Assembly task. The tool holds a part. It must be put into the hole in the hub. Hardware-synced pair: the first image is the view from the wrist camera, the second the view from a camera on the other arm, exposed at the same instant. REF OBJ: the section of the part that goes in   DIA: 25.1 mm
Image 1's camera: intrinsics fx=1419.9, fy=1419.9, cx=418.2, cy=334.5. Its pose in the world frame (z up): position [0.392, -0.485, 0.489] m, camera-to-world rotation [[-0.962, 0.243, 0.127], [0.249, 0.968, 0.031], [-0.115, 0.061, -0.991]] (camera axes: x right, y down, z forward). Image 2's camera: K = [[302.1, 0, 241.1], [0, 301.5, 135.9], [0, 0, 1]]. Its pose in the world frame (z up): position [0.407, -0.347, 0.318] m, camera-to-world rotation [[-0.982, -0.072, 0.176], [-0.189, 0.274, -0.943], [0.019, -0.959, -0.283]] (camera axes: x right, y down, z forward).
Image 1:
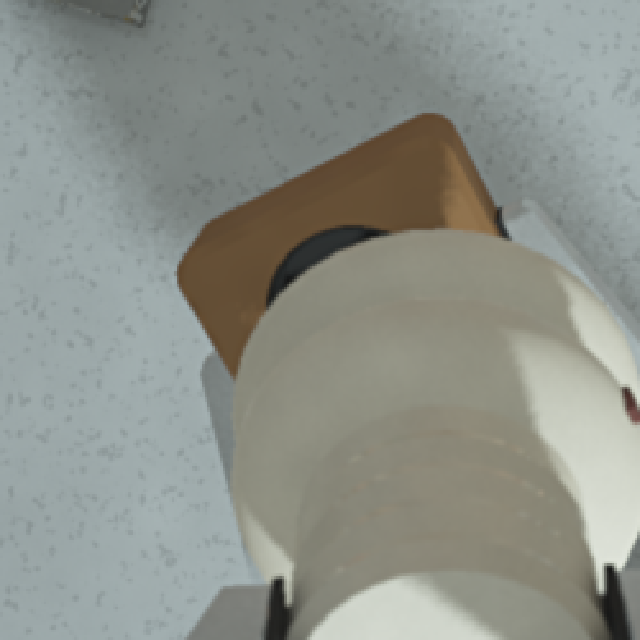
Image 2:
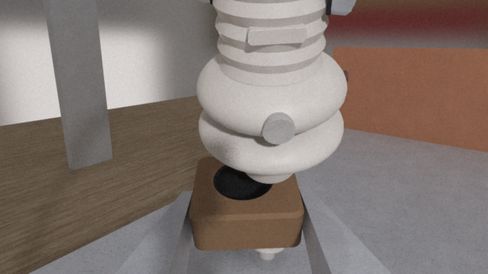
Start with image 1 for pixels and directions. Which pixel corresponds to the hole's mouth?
(356, 313)
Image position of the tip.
(433, 336)
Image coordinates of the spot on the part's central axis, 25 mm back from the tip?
(437, 417)
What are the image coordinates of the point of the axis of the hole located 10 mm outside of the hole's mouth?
(351, 333)
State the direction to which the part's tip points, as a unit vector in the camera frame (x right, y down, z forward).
[-0.01, -0.46, 0.89]
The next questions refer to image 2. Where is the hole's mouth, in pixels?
(243, 178)
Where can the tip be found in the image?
(269, 163)
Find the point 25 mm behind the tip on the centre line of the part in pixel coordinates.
(269, 121)
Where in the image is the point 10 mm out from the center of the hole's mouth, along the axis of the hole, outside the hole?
(242, 162)
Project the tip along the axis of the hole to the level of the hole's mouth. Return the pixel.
(268, 185)
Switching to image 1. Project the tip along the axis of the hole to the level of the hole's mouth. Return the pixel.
(436, 309)
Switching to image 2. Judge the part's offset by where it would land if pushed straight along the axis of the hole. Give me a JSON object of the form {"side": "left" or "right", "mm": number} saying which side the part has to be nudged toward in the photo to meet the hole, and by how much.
{"side": "left", "mm": 12.4}
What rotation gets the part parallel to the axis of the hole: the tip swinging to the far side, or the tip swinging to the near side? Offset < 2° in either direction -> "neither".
near side
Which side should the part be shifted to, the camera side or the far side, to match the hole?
The far side, 4.9 mm.
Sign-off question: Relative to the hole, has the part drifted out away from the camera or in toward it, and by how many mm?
In toward the camera, 4.9 mm
